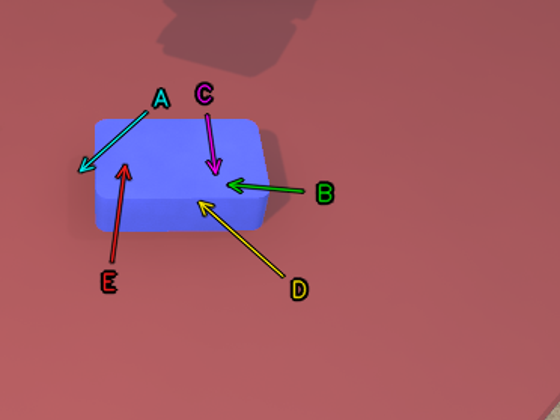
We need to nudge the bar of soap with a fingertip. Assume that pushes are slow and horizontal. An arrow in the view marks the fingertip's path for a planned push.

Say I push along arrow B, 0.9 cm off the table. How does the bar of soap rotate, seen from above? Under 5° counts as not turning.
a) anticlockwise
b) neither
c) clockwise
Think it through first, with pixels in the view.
The push goes from [302, 191] to [229, 184].
In the view, it goes mostly left.
The center of mass is at [178, 173]. Projected to the push's height, it's at [177, 178].
The push's line passes through the center of mass.
Pushing left, through the center of mass, slides it with almost no turn.
Answer: b
